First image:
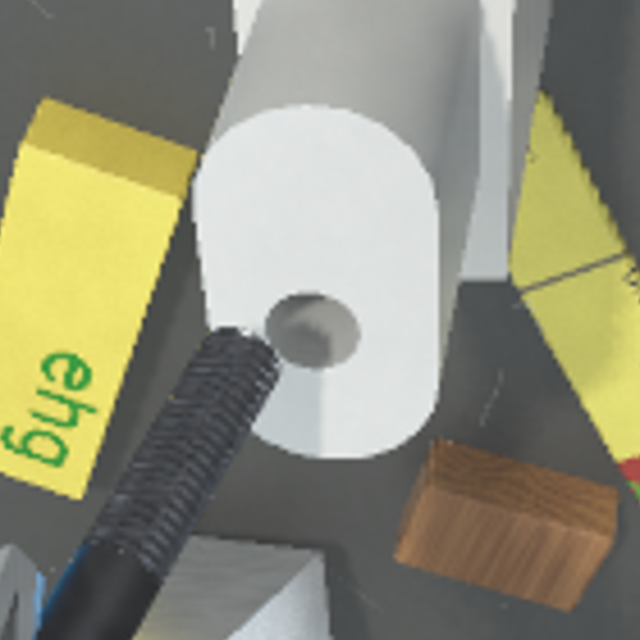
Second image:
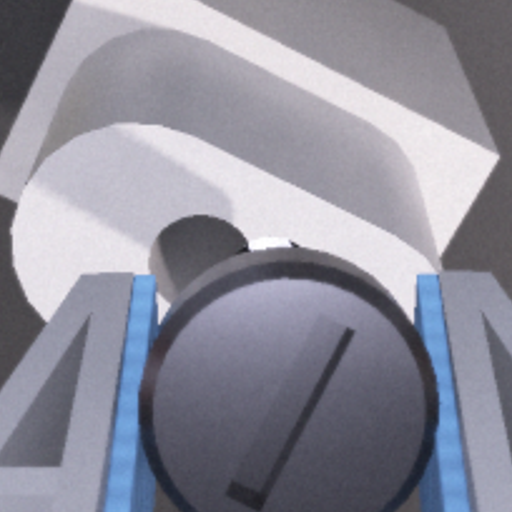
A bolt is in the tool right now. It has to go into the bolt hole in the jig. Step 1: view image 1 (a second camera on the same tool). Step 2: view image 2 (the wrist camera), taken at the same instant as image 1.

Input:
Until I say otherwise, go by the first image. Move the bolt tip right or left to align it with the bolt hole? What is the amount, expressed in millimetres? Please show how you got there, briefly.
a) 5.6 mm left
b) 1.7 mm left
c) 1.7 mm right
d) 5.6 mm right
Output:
Tip at [242, 356], bolt hole at [312, 331]
Gap along the axis ≈ 9.4 mm
Pushed straight in, it lands at [261, 292]
Its miss has a component of 59.4 px left
Scale that way ≈ 10.65 px/mm
Offset = 59.4 / 10.65 = 5.6 mm
Answer: d

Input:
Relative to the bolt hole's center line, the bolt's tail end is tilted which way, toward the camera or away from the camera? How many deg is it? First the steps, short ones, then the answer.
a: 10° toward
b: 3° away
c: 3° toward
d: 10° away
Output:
Tip at [242, 356]
30 mm back along its center line: [97, 608]
If it were straight, that would be at [169, 596]
The difference has a component of 39.4 px away from the camera
At about 7.92 px/mm, that's 39.4 / 7.92 = 5.0 mm
Its tail end leans asin(5.0 / 30) = 10° that way, so its tip points toward the camera
Answer: d

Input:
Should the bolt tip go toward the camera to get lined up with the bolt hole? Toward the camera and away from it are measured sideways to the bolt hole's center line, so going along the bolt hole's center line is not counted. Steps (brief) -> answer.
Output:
The first image: tip at [242, 356], bolt hole at [312, 331]
The second image: tip at [272, 284], bolt hole at [201, 265]
Let g be the gap along the axis, d the offset away from the first image's camera, and s the offset to the right in the first image
s ≈ -5.6 mm
In the first image it looks 3.6 mm out along the axis: 0.64 g + 0.77 d + 0.02 s = 3.6
In the second image it looks 1.0 mm out along the axis: 0.36 g - 0.58 d + 0.73 s = 1.0
Solving: g = 9.4 mm, d = -3.0 mm
Answer: no

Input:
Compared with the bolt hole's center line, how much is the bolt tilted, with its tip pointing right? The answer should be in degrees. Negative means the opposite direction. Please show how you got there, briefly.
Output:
Tip at [242, 356]
30 mm back along its center line: [97, 608]
If it were straight, that would be at [169, 596]
The difference has a component of 69.0 px left
At about 12.3 px/mm, that's 69.0 / 12.3 = 5.6 mm
Its tail end leans asin(5.6 / 30) = 11° that way, so its tip points right
Answer: +11
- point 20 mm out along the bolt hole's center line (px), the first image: [273, 475]
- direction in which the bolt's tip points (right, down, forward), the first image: [0.45, -0.78, 0.44]
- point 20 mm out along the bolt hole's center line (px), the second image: [192, 360]
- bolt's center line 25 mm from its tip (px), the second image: [278, 331]
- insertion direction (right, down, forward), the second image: [-0.02, -0.42, 0.91]
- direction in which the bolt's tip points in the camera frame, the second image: [-0.03, -0.18, 0.98]
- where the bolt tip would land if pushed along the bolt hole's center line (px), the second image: [271, 244]
